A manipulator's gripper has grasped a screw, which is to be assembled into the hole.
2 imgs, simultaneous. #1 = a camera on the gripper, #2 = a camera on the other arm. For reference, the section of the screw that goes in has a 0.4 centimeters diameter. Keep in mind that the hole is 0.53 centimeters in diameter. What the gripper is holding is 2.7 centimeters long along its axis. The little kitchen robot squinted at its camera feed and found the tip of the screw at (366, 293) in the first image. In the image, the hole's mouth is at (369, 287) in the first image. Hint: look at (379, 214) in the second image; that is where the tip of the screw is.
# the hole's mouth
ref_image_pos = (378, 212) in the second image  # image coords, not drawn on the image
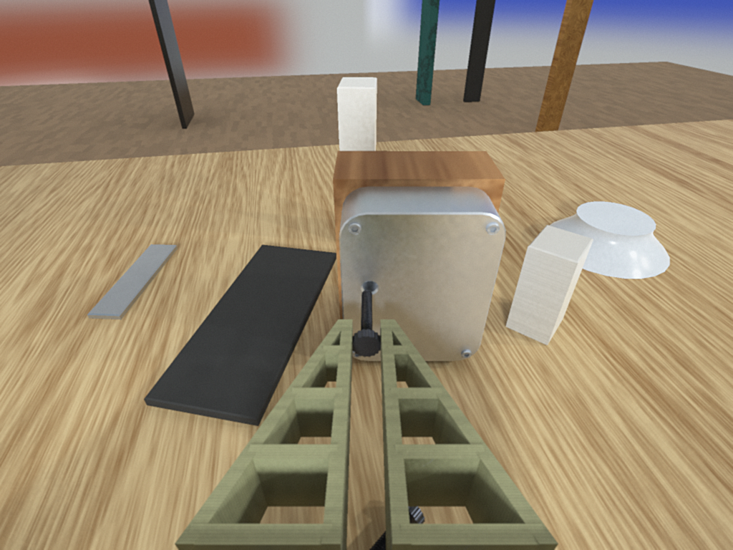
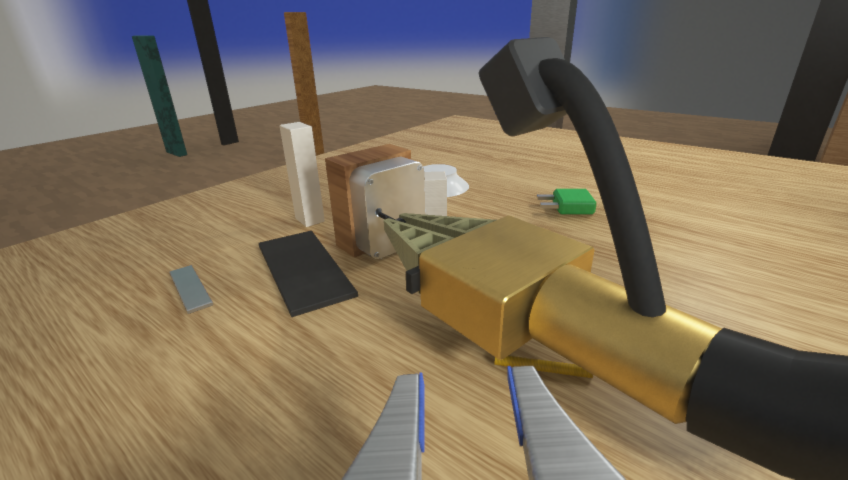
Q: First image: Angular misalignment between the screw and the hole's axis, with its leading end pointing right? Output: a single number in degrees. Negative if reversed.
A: 0

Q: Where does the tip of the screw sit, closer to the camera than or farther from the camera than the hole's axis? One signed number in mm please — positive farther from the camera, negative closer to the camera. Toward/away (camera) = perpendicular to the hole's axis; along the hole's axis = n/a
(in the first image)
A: 0

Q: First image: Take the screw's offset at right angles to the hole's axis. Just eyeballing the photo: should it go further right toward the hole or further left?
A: It should go further right.

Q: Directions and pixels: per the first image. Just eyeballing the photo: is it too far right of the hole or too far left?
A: It's too far left.
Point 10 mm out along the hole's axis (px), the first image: (369, 305)
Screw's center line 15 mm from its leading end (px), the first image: (366, 321)
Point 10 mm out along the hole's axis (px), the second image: (386, 216)
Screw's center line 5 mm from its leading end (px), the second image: (383, 216)
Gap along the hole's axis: 3 mm
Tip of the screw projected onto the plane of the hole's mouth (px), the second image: (377, 213)
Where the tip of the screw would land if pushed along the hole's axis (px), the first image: (366, 288)
